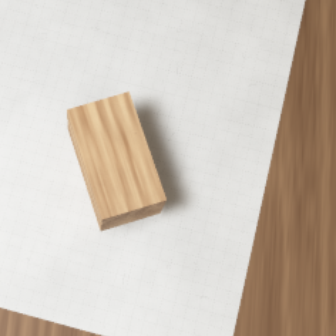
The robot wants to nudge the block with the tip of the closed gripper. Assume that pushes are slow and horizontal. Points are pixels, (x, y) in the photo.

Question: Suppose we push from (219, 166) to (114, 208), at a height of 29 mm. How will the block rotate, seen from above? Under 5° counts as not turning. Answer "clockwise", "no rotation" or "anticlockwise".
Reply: clockwise

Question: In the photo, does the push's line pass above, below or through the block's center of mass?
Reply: Below it

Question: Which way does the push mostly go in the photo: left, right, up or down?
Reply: left
